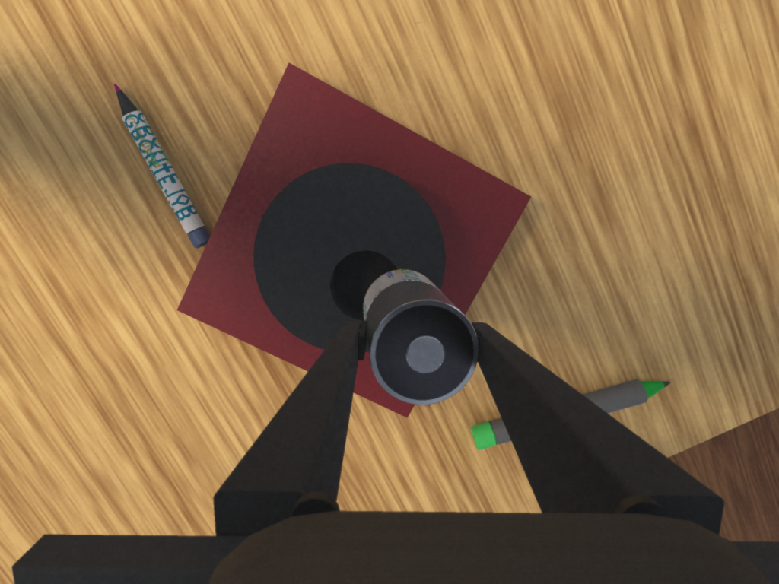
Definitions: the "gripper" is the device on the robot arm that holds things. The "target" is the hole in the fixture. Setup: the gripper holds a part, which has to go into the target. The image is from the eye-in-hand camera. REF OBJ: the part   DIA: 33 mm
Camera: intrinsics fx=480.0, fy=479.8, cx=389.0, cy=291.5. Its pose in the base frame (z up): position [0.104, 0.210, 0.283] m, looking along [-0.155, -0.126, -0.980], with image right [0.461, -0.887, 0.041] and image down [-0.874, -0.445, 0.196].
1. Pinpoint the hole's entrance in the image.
[365, 286]

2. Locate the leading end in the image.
[402, 307]

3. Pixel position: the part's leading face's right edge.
[440, 307]

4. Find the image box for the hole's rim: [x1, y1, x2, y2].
[330, 250, 401, 320]

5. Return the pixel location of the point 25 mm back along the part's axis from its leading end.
[409, 322]

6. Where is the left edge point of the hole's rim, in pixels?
[330, 286]

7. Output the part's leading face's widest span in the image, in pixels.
78

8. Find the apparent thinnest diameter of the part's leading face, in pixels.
75

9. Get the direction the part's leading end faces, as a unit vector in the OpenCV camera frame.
[-0.09, -0.19, 0.98]

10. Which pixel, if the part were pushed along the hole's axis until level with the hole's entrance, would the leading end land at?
[398, 295]

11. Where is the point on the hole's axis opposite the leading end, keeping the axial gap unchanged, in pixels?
[365, 297]

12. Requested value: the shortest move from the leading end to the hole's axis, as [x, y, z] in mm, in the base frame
[-3.1, 15.8, 0.0]

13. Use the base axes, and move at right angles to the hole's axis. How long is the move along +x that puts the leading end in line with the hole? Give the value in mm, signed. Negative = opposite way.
-3.1

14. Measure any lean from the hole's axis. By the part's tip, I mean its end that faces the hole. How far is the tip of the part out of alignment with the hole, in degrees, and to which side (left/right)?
2.6 degrees, left

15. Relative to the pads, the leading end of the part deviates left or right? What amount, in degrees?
5.0° left

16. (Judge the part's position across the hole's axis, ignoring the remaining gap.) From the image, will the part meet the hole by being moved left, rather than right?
Yes

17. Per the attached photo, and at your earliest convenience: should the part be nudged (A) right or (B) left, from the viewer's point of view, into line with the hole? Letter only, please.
B

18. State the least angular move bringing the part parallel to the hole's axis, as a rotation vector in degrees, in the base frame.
[-2, -1, 0]

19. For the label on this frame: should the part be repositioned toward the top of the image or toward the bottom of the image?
Top

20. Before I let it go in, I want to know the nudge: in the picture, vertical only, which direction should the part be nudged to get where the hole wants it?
Up
